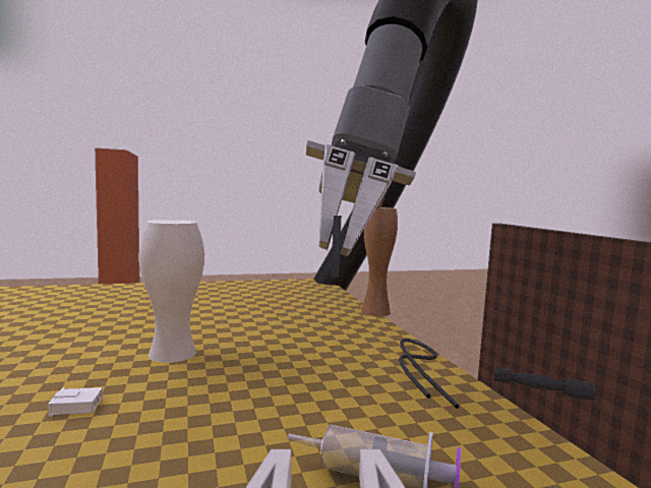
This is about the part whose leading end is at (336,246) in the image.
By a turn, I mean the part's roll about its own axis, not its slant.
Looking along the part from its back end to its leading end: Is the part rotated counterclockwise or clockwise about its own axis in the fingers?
Clockwise
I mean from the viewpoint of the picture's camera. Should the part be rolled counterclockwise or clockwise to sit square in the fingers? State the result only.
Clockwise
